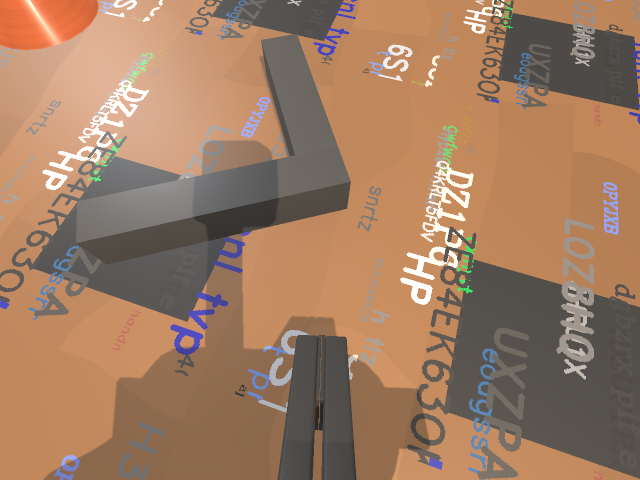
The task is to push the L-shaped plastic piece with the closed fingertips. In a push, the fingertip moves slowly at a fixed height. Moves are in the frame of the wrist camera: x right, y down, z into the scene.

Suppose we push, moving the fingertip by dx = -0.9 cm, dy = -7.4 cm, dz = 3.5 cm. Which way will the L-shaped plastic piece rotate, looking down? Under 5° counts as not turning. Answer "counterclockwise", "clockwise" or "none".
counterclockwise

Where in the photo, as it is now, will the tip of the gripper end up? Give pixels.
(302, 167)

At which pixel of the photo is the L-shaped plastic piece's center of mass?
(256, 160)
